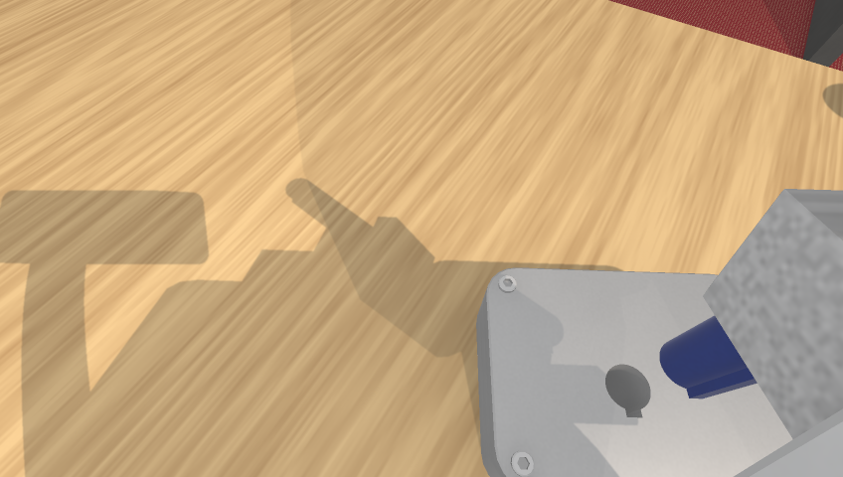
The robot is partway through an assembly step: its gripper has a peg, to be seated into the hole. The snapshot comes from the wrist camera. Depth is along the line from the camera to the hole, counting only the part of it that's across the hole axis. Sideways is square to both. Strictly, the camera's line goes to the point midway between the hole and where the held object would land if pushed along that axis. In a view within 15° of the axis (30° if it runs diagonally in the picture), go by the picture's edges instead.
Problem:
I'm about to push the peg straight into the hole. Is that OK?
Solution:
Yes. It's lined up and straight, so guide it straight in.
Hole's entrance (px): (627, 386)
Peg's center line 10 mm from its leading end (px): (720, 348)
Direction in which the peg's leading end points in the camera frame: [0.00, 0.52, 0.85]
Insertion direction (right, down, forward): [0.00, 0.52, 0.85]
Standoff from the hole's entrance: 22.5 mm
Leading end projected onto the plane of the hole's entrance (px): (629, 387)
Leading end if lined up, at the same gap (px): (682, 362)
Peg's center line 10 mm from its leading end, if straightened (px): (720, 348)
